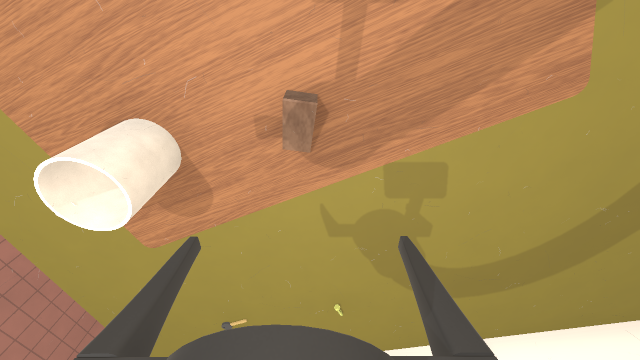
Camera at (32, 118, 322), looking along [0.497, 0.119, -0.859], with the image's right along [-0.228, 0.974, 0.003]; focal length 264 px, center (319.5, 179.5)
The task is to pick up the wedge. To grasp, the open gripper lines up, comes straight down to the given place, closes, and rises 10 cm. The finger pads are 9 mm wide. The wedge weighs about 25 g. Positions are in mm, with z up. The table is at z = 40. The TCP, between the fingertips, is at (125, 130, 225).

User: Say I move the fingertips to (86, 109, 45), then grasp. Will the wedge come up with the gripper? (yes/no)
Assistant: no

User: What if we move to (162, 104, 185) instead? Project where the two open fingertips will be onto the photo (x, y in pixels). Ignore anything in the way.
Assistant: (182, 232) and (327, 232)

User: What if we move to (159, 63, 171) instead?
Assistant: (132, 207) and (272, 206)

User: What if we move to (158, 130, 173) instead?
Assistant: (227, 223) and (363, 223)

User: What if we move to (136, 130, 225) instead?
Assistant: (199, 257) and (390, 257)
